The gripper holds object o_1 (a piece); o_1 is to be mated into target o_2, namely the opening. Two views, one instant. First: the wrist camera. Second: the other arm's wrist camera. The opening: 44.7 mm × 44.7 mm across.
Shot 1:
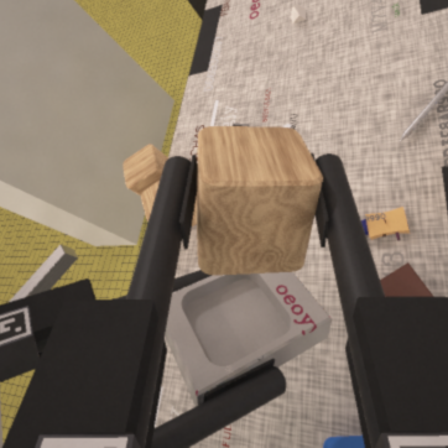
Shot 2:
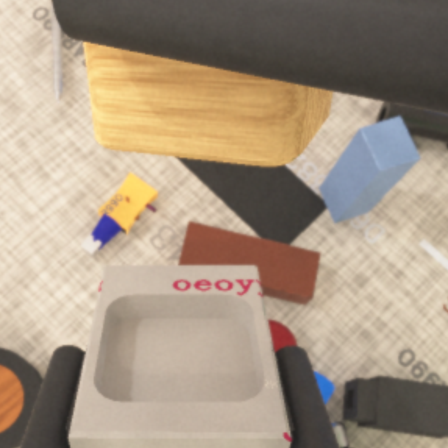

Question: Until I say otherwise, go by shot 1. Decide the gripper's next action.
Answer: Tilt the piece's rear end 3.7° left and 3.5° towards the camera, pivoting on its leading end. Roll it 22.6° counterclockwise, as seen from its rear end. Shift the piece 4.6 mm left and 6.5 mm away from the camera. Then guide it straight in.

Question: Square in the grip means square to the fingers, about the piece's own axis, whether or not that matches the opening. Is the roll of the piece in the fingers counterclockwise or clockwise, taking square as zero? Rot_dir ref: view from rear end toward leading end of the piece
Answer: Counterclockwise

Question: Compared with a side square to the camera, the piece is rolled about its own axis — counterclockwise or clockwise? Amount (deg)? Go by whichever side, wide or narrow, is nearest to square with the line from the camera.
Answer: Counterclockwise, 12.0°
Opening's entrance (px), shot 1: (235, 311)
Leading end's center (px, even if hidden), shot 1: (246, 237)
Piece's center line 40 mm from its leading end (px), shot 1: (256, 151)
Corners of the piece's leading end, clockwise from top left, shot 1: (198, 209), (282, 208), (303, 271), (201, 275)
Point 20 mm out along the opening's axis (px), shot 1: (235, 285)
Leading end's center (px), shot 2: (218, 130)
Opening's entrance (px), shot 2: (179, 342)
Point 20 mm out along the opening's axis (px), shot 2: (179, 283)
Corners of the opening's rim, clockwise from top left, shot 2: (108, 294), (250, 294), (268, 402), (89, 401)
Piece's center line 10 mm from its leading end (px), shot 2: (219, 75)
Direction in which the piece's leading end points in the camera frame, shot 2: [0.02, 0.79, 0.61]
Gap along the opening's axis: 57.7 mm
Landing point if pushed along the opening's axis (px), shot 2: (207, 340)
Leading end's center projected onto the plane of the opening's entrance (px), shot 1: (244, 323)

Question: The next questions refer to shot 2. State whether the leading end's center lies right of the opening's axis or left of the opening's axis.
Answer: Right

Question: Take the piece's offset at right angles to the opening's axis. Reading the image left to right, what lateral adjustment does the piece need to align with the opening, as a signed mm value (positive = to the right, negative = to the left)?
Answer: -7.9 mm
